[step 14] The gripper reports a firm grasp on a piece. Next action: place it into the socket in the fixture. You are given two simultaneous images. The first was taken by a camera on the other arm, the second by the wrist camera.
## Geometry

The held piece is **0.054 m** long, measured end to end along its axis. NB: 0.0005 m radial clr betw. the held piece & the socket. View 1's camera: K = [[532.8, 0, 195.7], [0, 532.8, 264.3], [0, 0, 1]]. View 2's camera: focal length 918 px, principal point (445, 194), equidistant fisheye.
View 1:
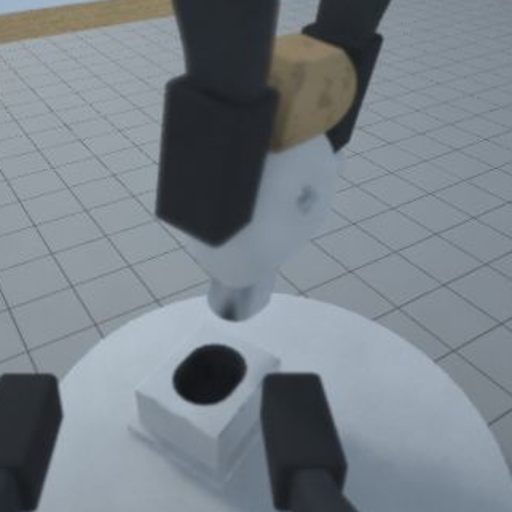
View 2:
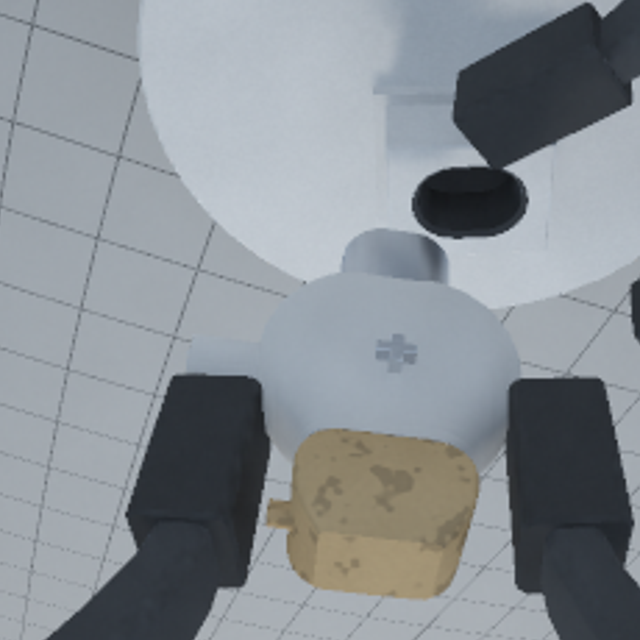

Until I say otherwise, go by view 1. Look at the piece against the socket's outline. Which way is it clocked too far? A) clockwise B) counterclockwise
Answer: A
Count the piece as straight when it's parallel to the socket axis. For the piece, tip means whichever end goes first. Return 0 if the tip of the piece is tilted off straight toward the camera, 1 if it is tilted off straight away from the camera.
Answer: 1
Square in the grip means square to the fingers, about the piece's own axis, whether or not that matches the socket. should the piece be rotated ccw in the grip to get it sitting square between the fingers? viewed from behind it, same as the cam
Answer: yes
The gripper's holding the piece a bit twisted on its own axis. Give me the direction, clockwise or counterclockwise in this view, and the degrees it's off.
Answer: Clockwise, 9°
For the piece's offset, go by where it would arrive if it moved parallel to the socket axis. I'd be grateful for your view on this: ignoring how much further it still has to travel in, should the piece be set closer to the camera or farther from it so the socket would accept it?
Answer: closer
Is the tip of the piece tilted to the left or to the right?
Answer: The tip is tilted to the left.
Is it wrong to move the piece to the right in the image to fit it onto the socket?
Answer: Yes
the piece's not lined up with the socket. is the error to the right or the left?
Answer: to the right
